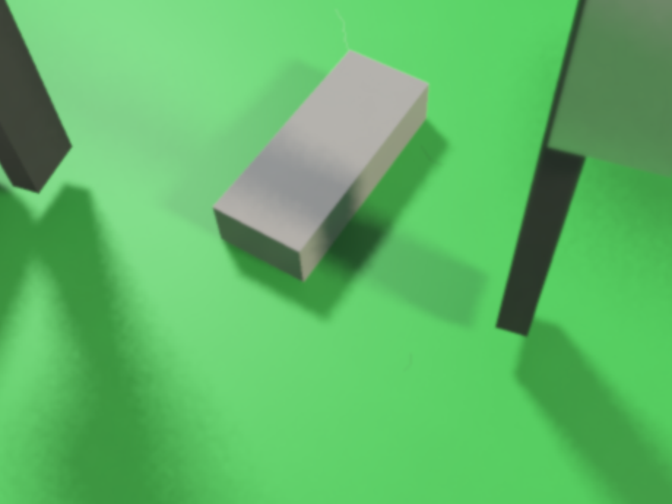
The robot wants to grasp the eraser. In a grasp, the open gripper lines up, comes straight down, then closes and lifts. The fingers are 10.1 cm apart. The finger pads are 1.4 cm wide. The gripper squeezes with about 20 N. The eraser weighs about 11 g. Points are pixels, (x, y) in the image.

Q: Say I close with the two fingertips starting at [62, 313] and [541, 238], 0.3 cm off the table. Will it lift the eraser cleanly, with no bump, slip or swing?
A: No
